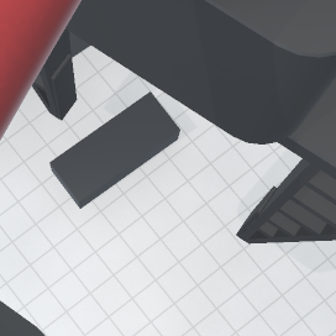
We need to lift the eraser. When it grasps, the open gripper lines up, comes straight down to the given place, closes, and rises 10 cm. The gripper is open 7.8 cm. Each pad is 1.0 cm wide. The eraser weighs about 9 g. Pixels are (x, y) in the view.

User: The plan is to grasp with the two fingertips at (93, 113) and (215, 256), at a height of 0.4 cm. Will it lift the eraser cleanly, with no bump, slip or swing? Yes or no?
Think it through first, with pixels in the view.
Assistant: Way in: clear.
The fingers overlap it by 0.7 cm from their tips.
Width at the pads: 1.9 cm
Once gripped, the pads press on it head-on.
Weight: about 9 g
Center of mass: (115, 150), 0.4 cm horizontally from the middle of where it's gripped
The pads can hold that.
Answer: Yes
